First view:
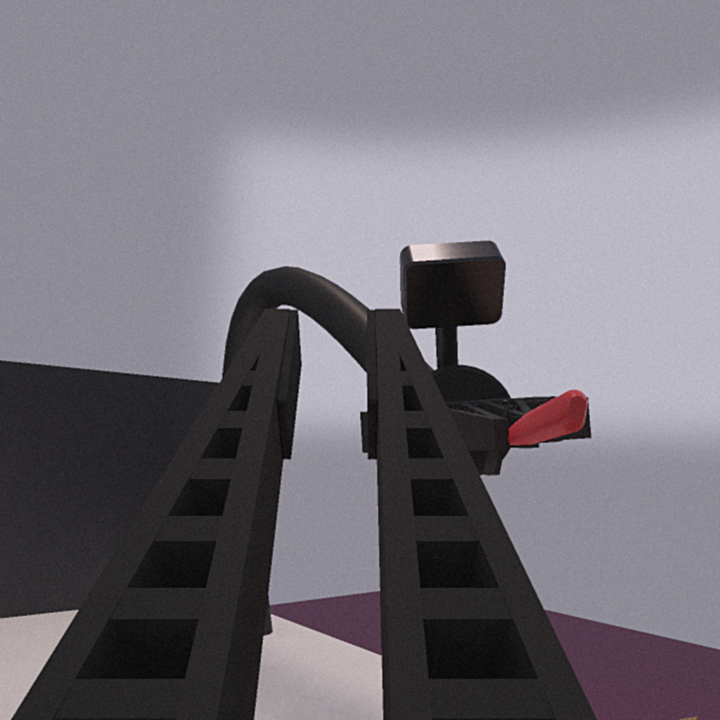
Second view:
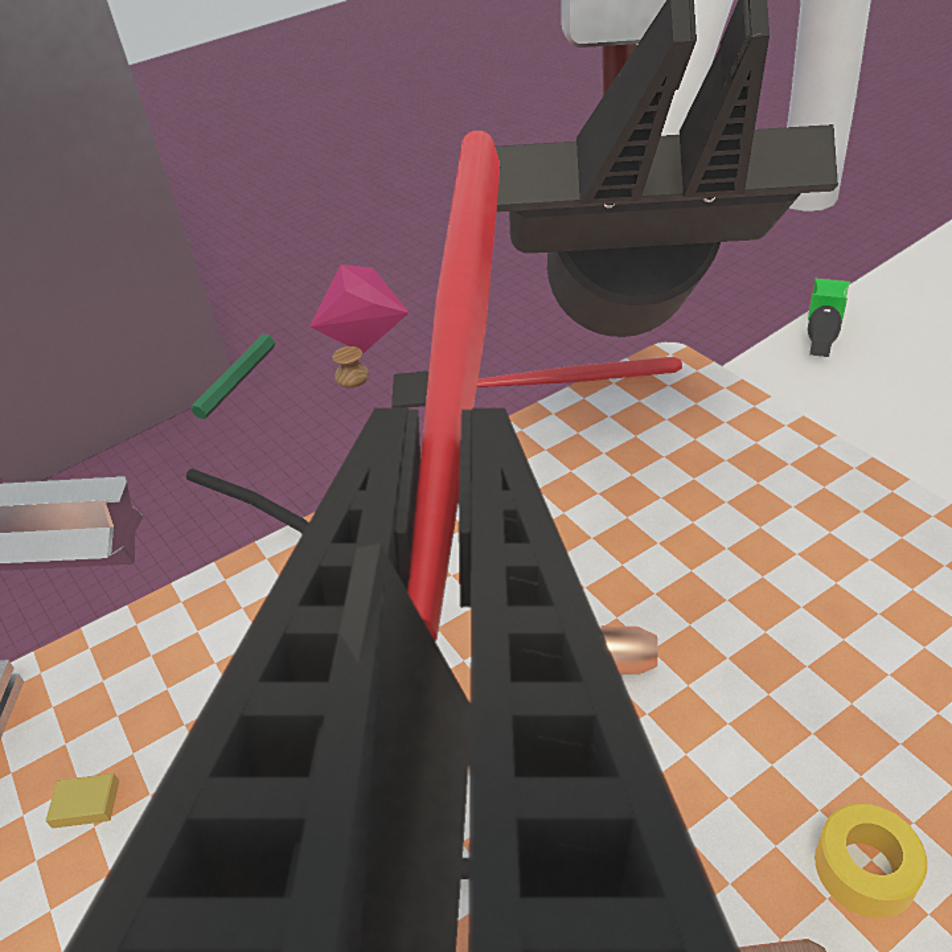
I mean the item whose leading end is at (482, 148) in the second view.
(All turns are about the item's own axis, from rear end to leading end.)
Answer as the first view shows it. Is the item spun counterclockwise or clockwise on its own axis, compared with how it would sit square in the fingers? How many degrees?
17° clockwise

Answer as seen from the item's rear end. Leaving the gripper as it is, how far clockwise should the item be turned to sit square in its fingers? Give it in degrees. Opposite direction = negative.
17

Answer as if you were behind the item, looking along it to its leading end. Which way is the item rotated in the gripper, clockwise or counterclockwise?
Counterclockwise
